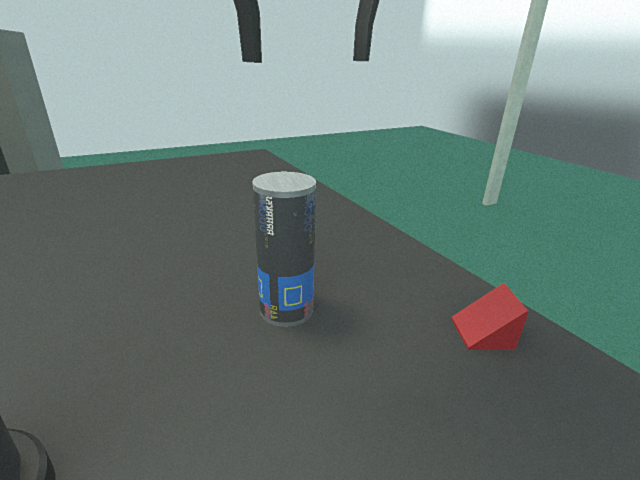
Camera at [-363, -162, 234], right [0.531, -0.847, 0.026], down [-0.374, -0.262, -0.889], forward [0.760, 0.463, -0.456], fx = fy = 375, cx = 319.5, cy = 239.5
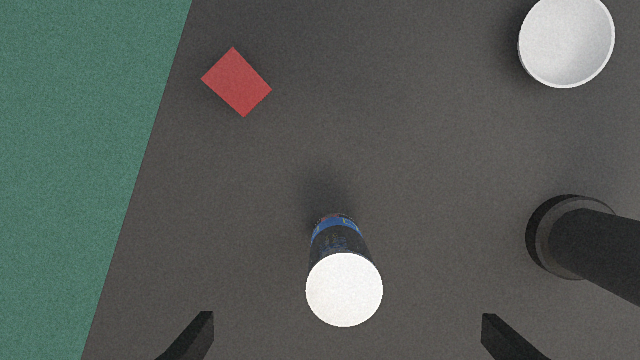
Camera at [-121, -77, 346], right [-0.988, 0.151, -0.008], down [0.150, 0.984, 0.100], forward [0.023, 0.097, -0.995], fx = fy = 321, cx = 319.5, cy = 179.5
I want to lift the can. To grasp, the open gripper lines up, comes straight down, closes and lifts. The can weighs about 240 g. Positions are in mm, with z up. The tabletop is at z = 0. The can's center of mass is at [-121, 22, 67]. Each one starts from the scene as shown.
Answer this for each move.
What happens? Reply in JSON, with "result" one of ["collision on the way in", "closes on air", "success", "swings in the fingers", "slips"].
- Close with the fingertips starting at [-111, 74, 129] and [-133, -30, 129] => {"result": "success"}
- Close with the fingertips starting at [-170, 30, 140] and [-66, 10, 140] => {"result": "closes on air"}
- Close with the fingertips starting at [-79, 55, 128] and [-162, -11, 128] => {"result": "success"}
